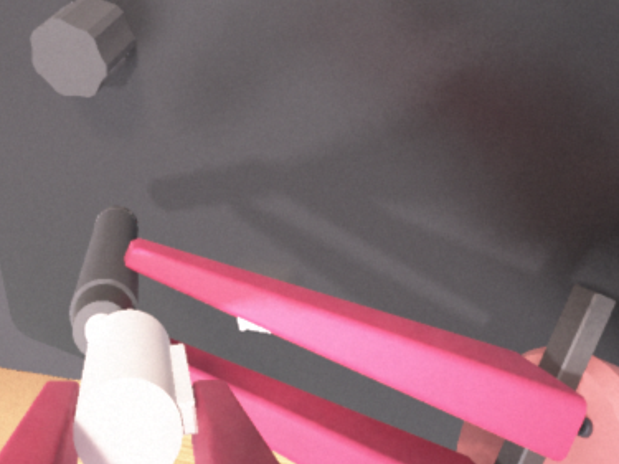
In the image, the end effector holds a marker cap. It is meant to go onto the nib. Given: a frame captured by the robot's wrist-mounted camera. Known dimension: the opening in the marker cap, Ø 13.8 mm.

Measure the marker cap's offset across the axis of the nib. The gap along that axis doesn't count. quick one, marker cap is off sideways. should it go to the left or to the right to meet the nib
to the left

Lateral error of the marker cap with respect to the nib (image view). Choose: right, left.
Right

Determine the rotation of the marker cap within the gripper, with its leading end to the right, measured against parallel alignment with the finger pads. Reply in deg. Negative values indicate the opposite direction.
0.0

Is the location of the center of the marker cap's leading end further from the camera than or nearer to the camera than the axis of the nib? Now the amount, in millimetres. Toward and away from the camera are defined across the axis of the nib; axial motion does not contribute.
0 mm
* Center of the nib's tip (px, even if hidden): (100, 342)
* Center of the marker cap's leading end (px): (129, 350)
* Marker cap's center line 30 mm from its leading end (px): (127, 430)
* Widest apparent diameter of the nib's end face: 21 px
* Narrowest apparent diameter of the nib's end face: 20 px
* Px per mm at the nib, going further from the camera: 5.2
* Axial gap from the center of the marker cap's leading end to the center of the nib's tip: 2 mm
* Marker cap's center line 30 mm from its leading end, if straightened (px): (127, 430)
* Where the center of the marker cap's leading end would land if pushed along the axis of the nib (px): (129, 347)
